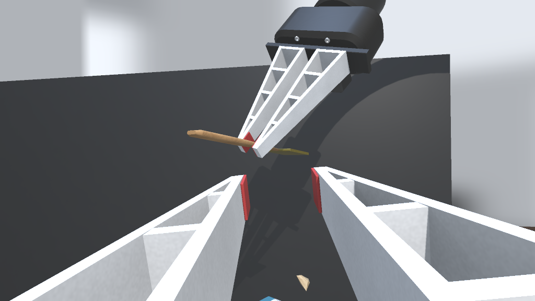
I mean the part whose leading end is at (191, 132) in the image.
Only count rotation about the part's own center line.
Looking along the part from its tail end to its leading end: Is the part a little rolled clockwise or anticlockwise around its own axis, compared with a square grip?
clockwise
